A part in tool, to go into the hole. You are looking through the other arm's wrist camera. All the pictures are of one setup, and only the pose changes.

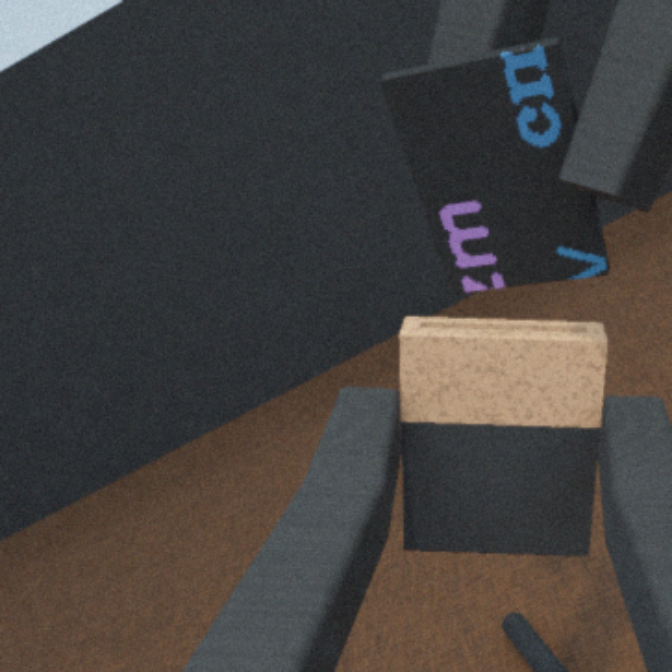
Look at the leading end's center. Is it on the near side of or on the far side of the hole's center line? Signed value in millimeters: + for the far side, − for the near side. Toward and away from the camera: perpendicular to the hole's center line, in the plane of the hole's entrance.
2.8
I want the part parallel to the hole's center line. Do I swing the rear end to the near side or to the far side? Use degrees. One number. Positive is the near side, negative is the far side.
-13
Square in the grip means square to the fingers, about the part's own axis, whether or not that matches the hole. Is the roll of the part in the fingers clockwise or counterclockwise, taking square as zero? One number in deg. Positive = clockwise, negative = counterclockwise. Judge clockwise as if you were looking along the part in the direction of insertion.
-25
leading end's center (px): [529, 281]
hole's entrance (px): [503, 327]
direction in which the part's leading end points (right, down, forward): [0.27, 0.72, 0.64]

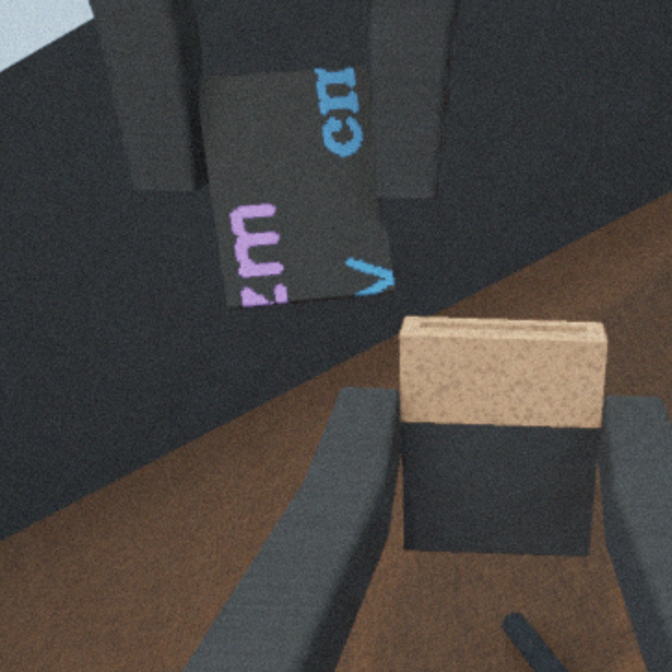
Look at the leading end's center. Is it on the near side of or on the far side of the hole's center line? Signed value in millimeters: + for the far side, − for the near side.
2.9
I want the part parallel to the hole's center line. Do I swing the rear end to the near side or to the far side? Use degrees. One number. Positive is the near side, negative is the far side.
24
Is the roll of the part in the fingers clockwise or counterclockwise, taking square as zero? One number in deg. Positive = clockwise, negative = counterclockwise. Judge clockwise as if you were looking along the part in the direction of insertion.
-9
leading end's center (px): [312, 301]
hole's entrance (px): [503, 327]
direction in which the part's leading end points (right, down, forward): [0.12, 0.99, 0.10]

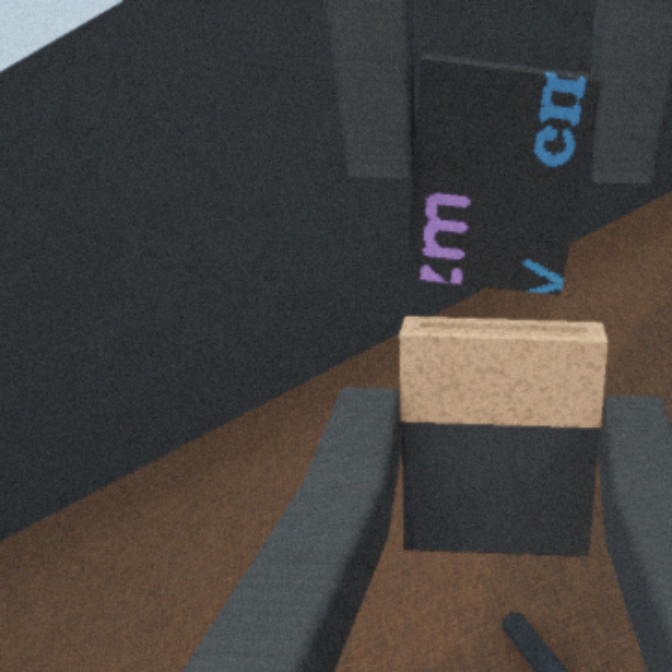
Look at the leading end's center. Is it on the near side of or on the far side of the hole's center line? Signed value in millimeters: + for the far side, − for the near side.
10.7
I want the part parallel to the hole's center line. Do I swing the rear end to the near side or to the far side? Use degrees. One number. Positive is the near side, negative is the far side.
-11
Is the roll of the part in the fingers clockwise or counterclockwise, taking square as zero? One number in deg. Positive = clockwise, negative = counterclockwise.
1
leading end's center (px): [483, 284]
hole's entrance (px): [503, 327]
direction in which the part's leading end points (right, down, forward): [-0.12, 0.76, 0.64]

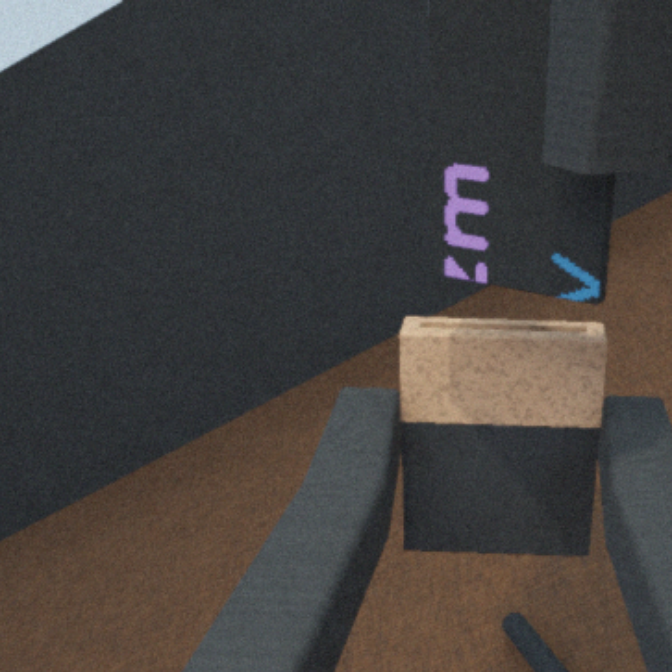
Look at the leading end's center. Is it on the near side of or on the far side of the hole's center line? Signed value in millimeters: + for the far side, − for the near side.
-18.3
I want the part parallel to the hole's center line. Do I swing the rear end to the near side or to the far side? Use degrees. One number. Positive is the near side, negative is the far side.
0
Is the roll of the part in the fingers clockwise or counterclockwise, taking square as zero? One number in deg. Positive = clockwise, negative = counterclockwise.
-30
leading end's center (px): [514, 287]
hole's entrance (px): [503, 327]
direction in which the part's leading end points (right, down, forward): [-0.03, 0.87, 0.49]

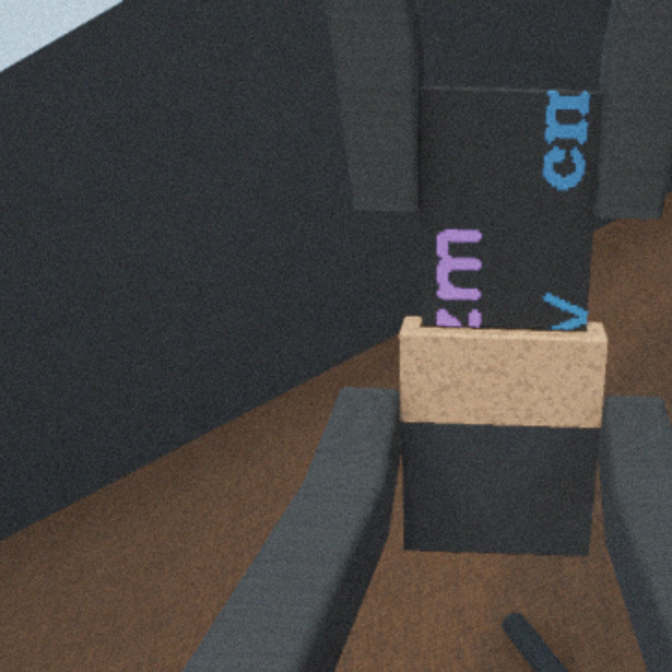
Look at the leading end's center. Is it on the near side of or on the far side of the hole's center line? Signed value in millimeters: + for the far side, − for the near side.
0.0
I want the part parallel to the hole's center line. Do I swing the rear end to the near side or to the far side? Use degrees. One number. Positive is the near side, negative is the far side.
0
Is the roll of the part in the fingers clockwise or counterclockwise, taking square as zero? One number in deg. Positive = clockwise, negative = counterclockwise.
0
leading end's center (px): [503, 326]
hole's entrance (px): [503, 327]
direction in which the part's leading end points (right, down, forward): [-0.03, 0.87, 0.49]

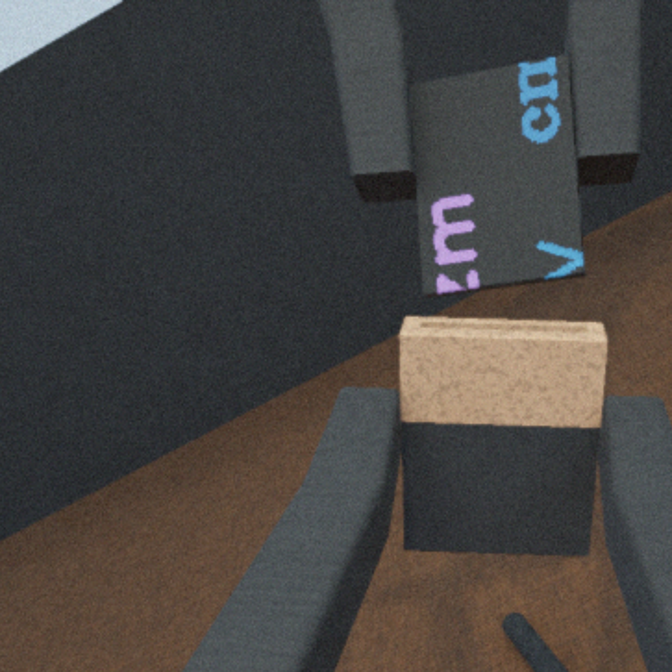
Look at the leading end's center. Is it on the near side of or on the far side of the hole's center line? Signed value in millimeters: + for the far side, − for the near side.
2.3
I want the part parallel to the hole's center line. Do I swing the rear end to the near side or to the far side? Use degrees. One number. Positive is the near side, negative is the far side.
32
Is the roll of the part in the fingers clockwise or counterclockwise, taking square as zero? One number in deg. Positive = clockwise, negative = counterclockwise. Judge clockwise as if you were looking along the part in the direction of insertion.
12
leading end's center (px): [503, 286]
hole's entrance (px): [503, 327]
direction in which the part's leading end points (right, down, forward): [0.07, 1.00, -0.04]

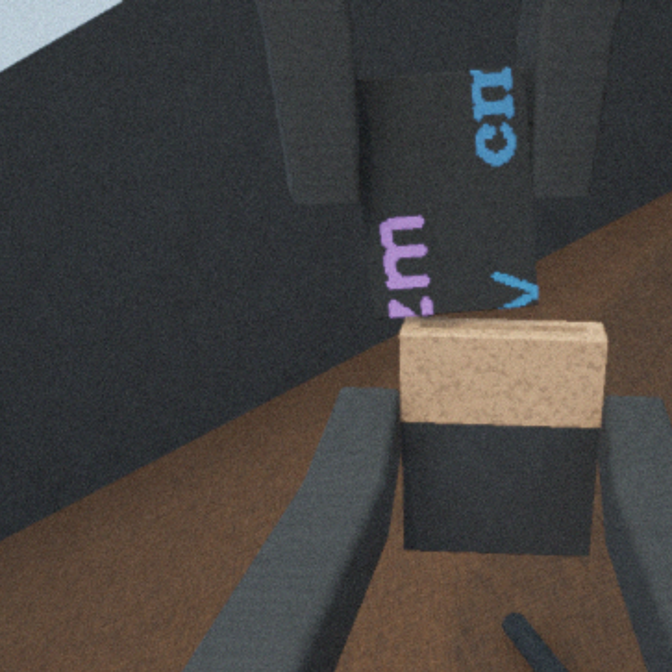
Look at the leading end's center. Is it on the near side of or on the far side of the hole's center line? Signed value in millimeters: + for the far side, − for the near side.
1.4
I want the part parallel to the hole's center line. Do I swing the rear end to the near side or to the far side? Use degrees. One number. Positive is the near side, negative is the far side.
8
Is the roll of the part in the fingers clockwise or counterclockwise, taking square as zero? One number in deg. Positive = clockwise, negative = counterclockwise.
11
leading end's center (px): [456, 311]
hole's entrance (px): [503, 327]
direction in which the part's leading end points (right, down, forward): [0.08, 0.93, 0.35]

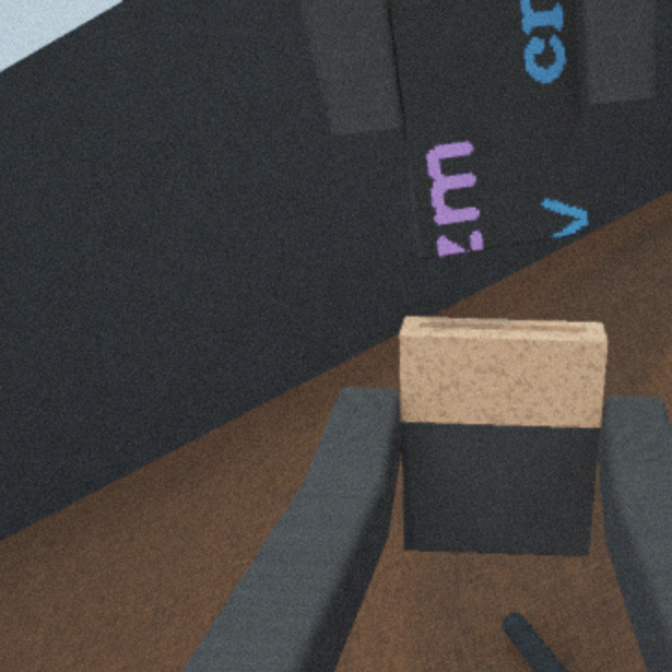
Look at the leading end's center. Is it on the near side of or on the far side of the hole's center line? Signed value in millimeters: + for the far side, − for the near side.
-3.0
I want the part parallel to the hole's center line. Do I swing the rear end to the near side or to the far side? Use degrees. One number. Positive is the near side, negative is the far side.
3
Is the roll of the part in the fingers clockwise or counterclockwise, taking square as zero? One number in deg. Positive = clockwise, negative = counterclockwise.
-8
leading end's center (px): [504, 244]
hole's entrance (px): [503, 327]
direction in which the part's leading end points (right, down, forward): [0.10, 0.89, 0.44]
